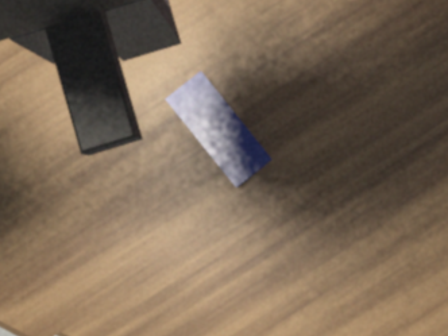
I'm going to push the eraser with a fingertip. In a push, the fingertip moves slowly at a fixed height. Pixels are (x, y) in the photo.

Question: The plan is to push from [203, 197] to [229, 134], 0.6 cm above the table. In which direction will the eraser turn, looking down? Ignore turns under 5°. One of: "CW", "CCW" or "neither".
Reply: CCW
